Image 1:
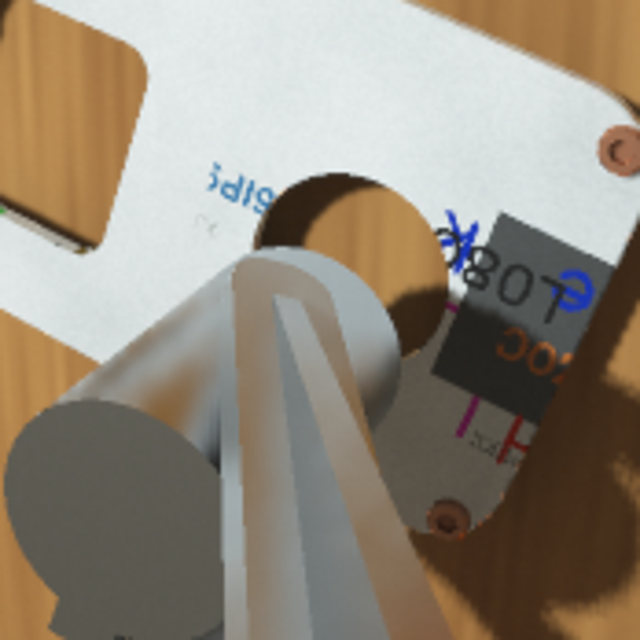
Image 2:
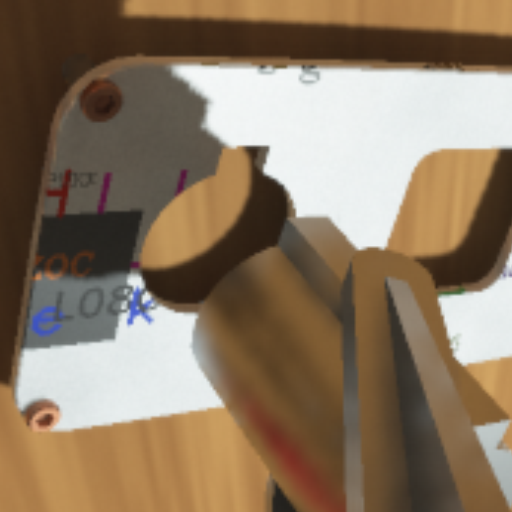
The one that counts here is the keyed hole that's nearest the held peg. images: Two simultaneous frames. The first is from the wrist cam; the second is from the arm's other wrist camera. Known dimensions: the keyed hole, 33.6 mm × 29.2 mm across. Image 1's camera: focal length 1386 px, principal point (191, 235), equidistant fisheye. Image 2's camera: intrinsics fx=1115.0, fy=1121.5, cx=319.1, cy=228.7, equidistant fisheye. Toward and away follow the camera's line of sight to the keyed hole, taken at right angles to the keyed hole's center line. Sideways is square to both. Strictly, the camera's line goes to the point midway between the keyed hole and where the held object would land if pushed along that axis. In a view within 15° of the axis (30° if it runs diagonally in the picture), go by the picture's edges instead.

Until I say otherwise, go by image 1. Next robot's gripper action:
Move the held peg 1.3 mm left and 2.2 mm up in the image. Then guide it straight in.
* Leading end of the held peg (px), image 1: (296, 351)
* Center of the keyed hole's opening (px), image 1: (347, 274)
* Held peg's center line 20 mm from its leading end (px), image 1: (229, 419)
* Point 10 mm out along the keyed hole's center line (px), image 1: (321, 300)
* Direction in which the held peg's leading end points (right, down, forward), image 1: [0.44, -0.31, 0.84]
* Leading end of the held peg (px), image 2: (272, 315)
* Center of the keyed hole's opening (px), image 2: (220, 244)
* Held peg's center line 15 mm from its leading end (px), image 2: (321, 378)
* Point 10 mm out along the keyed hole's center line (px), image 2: (246, 279)
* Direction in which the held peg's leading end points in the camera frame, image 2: [-0.50, -0.56, 0.67]
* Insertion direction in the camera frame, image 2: [-0.49, -0.56, 0.67]
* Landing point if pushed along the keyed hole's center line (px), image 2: (212, 237)
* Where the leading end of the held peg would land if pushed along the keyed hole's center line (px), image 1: (355, 290)

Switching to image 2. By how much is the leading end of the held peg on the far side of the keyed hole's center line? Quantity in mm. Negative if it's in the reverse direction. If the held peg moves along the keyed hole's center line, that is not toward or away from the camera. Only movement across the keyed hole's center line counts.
-2.5

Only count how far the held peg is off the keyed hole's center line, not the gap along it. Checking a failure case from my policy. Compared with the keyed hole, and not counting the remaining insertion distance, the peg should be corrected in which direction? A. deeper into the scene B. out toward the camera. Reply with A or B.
A
